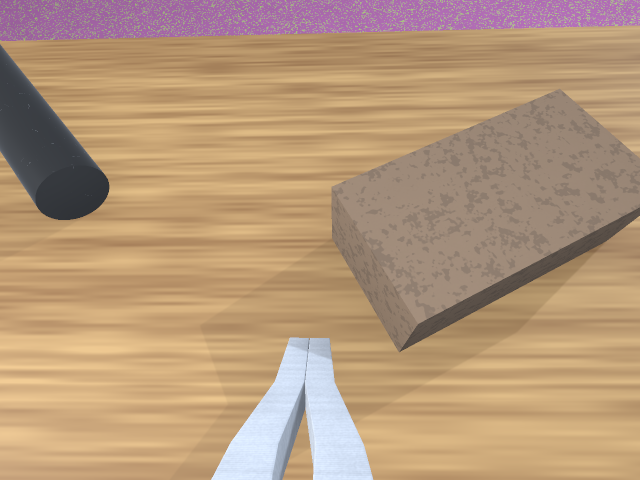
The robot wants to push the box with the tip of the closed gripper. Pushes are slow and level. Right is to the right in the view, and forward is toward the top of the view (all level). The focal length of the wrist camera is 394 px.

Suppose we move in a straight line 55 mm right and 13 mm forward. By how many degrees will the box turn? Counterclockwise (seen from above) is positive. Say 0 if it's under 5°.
14
